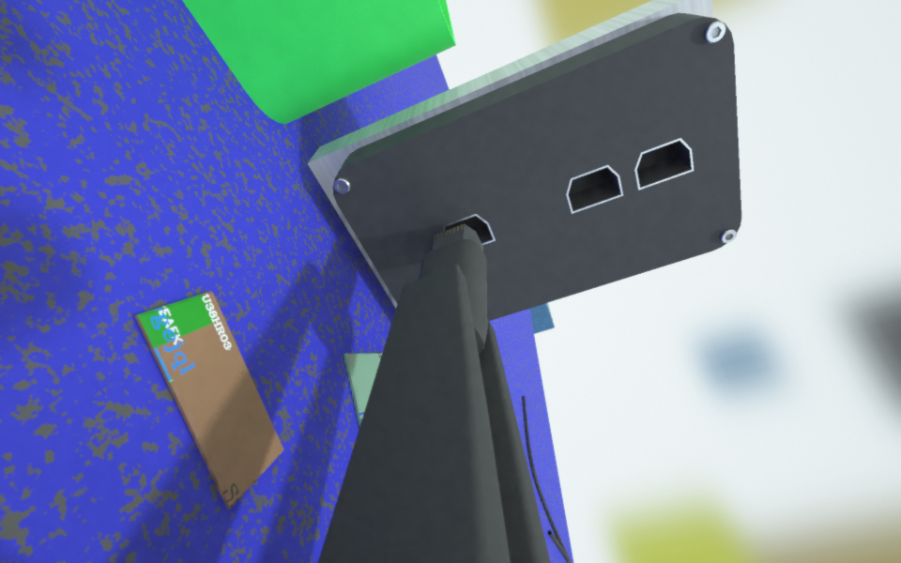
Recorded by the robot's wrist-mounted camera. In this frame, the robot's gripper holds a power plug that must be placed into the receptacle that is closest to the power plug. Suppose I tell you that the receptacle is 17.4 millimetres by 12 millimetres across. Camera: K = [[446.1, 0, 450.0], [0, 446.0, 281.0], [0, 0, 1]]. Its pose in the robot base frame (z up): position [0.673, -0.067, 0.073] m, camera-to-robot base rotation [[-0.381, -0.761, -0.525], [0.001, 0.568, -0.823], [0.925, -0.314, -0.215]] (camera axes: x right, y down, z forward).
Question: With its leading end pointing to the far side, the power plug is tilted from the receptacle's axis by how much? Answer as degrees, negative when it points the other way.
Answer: -1.9

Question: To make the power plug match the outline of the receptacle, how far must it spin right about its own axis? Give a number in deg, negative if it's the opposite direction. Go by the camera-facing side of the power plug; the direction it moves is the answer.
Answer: +3.2

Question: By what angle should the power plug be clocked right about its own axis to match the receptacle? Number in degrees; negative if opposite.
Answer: +3.2

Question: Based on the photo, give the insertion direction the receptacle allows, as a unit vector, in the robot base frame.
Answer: [0.00, -1.00, 0.00]

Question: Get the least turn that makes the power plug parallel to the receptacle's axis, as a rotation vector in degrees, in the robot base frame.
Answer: [4, 0, -1]

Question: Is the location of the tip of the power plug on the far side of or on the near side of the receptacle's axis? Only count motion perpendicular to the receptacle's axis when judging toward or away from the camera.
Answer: far side

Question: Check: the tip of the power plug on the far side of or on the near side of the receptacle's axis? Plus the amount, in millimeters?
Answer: far side, 1.6 mm

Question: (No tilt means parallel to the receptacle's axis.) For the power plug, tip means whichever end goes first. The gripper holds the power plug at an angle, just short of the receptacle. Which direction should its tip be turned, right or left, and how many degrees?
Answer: Left, 3.5 degrees

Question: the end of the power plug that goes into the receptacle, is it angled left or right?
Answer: right

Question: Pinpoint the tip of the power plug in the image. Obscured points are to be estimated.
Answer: (456, 241)

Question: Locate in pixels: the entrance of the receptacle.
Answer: (466, 234)

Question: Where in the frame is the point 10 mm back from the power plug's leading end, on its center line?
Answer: (454, 256)

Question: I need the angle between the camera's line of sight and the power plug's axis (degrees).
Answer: 31.6°

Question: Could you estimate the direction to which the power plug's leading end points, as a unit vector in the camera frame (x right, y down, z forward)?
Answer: [0.06, -0.60, 0.80]

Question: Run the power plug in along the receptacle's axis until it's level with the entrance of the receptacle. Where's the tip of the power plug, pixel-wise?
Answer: (455, 238)

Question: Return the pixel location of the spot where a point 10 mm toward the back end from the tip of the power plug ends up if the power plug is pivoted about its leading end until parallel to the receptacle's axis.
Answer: (456, 255)

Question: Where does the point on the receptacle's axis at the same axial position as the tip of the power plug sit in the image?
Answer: (466, 237)
